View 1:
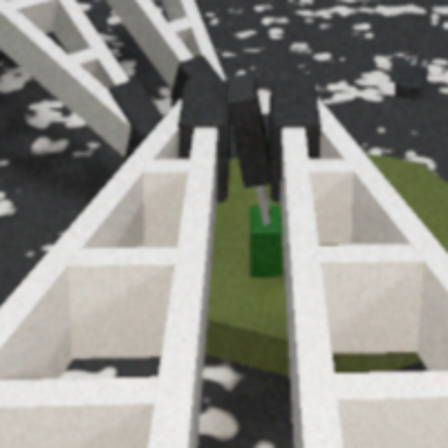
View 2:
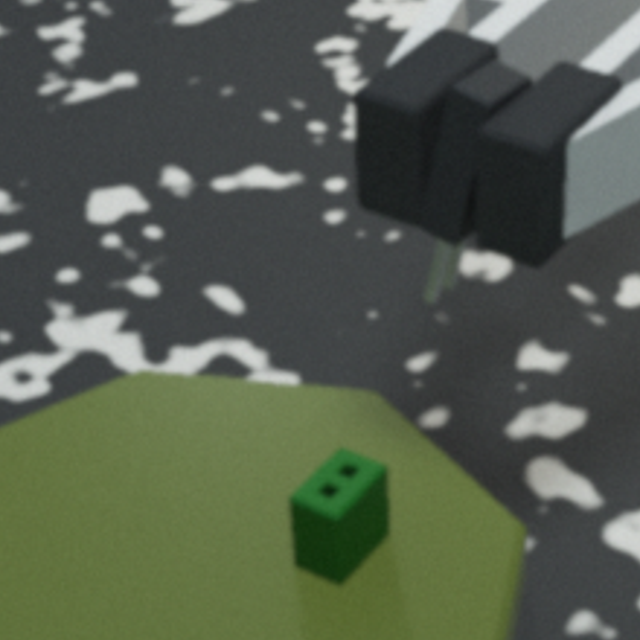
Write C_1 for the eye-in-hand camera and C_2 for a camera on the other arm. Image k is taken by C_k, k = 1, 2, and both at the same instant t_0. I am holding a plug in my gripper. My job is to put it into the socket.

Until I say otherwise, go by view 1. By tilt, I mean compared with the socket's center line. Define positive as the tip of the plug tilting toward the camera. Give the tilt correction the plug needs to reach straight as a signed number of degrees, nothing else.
7
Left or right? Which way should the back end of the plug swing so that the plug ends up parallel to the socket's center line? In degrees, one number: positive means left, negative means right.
-10
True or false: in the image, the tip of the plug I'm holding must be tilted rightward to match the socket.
False
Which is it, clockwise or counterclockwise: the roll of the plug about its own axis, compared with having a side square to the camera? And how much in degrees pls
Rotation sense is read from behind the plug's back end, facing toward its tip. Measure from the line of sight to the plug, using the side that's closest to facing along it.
Unclear from this view: probably between 36 deg clockwise and 2 deg counterclockwise. A closer look or another angle would help.
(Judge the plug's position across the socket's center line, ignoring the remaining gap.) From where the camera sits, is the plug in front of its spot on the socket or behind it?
in front
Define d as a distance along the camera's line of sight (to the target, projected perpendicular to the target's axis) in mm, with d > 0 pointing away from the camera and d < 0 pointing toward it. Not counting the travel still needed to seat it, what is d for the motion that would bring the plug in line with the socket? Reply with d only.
18.8
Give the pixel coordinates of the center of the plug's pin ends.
[266, 215]
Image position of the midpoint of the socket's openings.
[265, 217]
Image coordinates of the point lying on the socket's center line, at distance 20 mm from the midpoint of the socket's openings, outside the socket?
[267, 120]
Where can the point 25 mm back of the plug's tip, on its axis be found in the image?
[240, 86]
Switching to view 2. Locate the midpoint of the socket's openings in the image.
[338, 479]
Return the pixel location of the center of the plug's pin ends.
[439, 293]
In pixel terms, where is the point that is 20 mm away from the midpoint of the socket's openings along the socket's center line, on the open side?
[328, 320]
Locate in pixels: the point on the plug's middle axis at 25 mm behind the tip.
[492, 81]
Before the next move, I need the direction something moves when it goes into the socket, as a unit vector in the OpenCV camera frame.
[0.03, 0.76, 0.65]
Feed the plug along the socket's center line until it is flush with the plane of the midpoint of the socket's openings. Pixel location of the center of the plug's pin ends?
[440, 382]
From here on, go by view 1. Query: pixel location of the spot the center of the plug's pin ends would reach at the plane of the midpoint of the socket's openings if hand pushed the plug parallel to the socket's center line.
[265, 277]
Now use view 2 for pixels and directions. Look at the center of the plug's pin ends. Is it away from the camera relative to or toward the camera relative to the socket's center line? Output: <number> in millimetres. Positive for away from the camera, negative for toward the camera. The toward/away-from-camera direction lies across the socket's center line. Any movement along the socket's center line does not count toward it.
15.3
